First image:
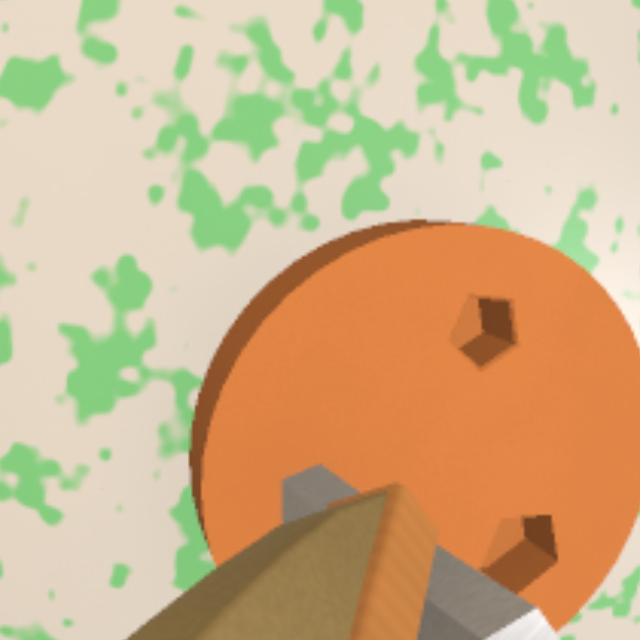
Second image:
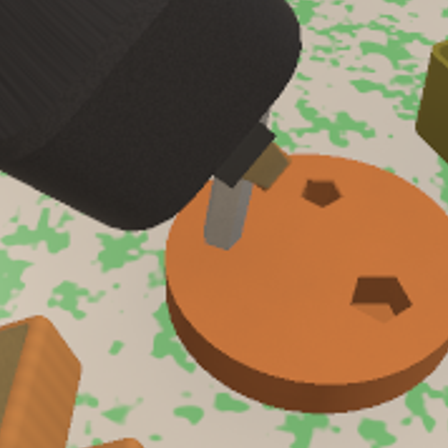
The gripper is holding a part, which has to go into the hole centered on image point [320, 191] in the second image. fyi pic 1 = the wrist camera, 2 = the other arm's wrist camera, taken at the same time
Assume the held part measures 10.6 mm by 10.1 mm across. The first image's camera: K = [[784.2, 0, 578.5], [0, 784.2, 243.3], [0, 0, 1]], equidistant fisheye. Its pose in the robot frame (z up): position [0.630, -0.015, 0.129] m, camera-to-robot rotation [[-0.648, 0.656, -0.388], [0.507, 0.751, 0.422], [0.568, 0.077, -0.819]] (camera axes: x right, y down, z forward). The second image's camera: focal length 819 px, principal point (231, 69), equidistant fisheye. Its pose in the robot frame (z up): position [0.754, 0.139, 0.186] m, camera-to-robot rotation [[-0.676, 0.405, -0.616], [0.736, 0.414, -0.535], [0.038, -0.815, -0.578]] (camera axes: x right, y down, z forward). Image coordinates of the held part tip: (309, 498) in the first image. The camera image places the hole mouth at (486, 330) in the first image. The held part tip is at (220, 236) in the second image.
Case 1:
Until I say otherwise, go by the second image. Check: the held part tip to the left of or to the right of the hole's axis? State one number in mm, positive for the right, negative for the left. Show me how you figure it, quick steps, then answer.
Tip at (220, 236), hole at (320, 191)
Gap along the axis ≈ 6.9 mm
Pushed straight in, it lands at (220, 253)
Its miss has a component of 93.8 px to the left
Scale that way ≈ 3.44 px/mm
Offset = 93.8 / 3.44 = 27.3 mm
Final answer: -27.3
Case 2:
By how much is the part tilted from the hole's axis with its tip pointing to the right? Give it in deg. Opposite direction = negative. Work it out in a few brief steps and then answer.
Tip at (220, 236)
10 mm back along its center line: (226, 210)
If it were straight, that would be at (221, 210)
The difference has a component of 4.2 px to the right
At about 3.77 px/mm, that's 4.2 / 3.77 = 1.1 mm
Its tail end leans asin(1.1 / 10) = 6° that way, so its tip points to the left
Final answer: -6
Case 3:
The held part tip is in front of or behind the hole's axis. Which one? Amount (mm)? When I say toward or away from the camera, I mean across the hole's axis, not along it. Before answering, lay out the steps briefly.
The second image: tip at (220, 236), hole at (320, 191)
The first image: tip at (309, 498), hole at (486, 330)
Let g be the gap along the axis, d the offset away from the second image's camera, and s the offset to the right in the second image
s ≈ -27.3 mm
In the second image it looks -16.4 mm out along the axis: 0.73 g + 0.68 d + 0.05 s = -16.4
In the first image it looks 32.8 mm across the axis (down is positive): -0.99 d - 0.14 s = 32.8
Solving: g = 6.7 mm, d = -29.3 mm
Final answer: In front, 29.3 mm
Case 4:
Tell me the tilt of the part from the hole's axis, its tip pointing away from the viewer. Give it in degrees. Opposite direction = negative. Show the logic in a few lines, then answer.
Tip at (220, 236)
10 mm back along its center line: (226, 210)
If it were straight, that would be at (221, 210)
The difference has a component of 1.4 px away from the viewer
At about 2.66 px/mm, that's 1.4 / 2.66 = 0.5 mm
Its tail end leans asin(0.5 / 10) = 3° that way, so its tip points toward the viewer
Final answer: -3
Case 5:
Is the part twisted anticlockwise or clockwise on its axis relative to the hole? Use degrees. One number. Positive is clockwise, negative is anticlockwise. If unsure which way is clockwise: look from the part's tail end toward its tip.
-21
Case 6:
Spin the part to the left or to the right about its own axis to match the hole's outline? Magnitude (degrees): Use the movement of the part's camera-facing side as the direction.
Left, 21°
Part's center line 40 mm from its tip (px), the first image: (455, 612)
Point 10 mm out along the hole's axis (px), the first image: (516, 341)
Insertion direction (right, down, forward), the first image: [-0.57, -0.08, 0.82]
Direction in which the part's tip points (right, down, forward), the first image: [-0.66, -0.05, 0.75]
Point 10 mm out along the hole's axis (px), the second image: (324, 167)
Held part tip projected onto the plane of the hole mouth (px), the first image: (297, 482)
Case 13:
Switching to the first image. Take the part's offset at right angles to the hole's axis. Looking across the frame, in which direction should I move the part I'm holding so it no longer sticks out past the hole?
To the right.
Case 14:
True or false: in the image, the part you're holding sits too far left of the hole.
True
